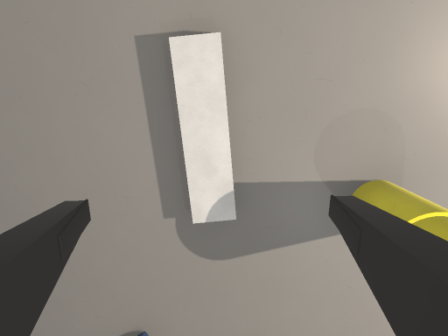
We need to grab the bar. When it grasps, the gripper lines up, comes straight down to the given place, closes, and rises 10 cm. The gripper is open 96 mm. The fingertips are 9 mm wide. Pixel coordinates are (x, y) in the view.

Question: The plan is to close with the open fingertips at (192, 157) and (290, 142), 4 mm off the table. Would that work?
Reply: No.
